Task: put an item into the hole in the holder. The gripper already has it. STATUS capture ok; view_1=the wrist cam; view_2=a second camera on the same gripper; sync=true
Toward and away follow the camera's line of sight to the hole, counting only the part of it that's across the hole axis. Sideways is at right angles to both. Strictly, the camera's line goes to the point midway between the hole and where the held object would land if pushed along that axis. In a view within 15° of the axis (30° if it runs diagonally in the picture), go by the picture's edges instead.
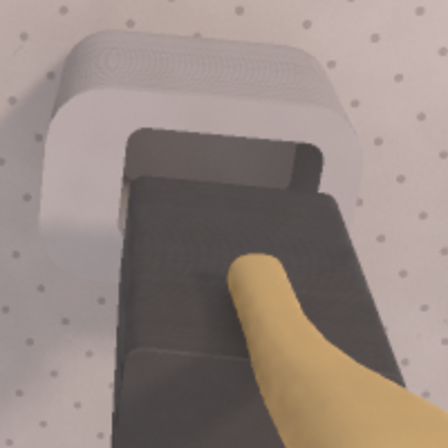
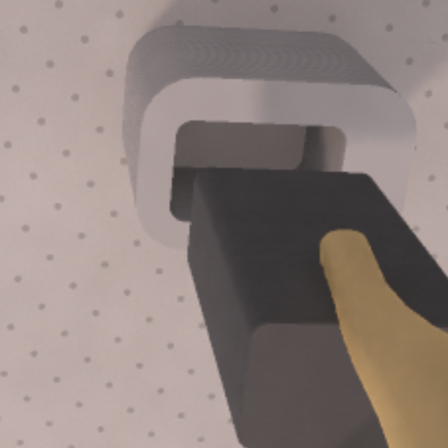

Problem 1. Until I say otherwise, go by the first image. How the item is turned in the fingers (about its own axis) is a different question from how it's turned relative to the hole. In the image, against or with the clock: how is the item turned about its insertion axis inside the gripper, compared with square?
with the clock
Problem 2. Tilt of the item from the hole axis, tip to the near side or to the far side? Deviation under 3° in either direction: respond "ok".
ok
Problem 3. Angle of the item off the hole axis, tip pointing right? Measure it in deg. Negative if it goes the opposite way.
0
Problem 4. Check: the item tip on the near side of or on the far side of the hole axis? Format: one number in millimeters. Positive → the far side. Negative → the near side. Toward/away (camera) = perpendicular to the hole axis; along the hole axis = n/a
-0.3
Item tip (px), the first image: [226, 242]
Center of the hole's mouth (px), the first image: [218, 193]
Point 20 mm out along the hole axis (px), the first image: [224, 232]
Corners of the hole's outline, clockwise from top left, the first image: [128, 125], [326, 144], [306, 258], [115, 239]
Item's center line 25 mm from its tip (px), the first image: [235, 303]
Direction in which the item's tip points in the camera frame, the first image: [0.09, -0.41, 0.91]
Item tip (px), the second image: [279, 220]
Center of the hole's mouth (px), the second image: [257, 174]
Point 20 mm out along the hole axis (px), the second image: [274, 209]
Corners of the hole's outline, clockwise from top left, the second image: [177, 119], [348, 126], [333, 226], [168, 221]
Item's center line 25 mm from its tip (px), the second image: [306, 274]
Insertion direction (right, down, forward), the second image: [-0.08, -0.41, 0.91]
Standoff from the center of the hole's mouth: 25.3 mm
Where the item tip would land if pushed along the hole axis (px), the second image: [257, 176]
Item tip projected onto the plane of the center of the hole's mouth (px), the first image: [219, 191]
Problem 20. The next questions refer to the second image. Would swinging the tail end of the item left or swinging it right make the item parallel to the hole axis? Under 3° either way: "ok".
ok
